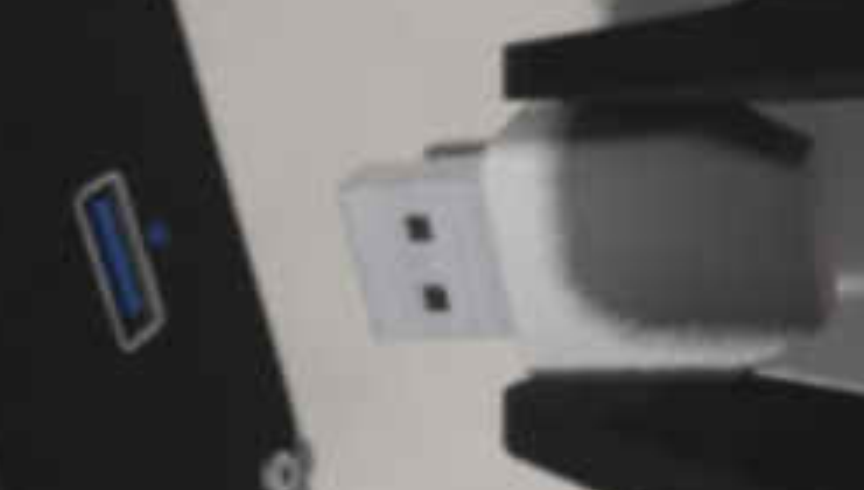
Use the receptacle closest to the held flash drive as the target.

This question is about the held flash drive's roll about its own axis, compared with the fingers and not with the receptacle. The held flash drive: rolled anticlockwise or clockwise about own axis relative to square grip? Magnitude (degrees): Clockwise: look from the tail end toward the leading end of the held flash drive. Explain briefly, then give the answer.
Across its leading end, its midline runs from (347,174) to (387,327)
Square in the fingers, that would run from (362,168) to (372,337)
So it's rolled about 22° anticlockwise
Answer: Anticlockwise, 22 degrees
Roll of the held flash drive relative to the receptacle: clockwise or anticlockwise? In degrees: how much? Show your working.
Across its leading end, its midline runs from (347,174) to (387,327)
Matched to the receptacle, that would run from (348,173) to (386,328)
So it's rolled about 2° anticlockwise
Answer: Anticlockwise, 2 degrees
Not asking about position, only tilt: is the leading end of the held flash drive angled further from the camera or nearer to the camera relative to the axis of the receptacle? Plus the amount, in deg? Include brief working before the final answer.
Leading end at (367,252)
30 mm back along its center line: (788,234)
If it were straight, that would be at (788,221)
The difference has a component of 0.7 px nearer to the camera
At about 3.2 px/mm, that's 0.7 / 3.2 = 0.2 mm
Its tail end leans asin(0.2 / 30) = 0° that way
Answer: 0 degrees
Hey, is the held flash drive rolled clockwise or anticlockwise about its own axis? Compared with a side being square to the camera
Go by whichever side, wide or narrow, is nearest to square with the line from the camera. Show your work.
Across its leading end, its midline runs from (347,174) to (387,327)
Square to the camera, that would run from (364,168) to (370,337)
So it's rolled about 25° anticlockwise
Answer: Anticlockwise
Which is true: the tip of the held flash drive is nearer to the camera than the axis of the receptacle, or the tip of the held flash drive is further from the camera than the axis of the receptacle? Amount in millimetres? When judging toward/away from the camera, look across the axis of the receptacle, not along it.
Nearer, 1.4 mm
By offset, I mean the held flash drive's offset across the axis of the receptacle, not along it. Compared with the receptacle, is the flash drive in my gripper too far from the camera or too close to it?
It's too close to the camera.
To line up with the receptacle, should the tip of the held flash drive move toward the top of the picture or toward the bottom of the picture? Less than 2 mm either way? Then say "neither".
neither
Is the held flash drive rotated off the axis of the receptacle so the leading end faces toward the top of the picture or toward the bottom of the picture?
Up
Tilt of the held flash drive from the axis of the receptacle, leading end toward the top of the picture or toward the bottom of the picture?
Up
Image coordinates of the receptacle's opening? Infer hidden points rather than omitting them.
(120,261)
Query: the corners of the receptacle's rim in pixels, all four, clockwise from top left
(78,199), (115,176), (160,318), (125,347)
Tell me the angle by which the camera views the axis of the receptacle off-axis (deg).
52 degrees
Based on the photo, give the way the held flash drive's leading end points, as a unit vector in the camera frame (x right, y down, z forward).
[-0.92, 0.07, 0.39]
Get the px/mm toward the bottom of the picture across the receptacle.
12.8
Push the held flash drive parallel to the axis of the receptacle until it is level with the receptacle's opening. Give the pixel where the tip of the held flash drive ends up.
(109,271)
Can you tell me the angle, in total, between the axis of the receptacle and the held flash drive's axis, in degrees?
2 degrees
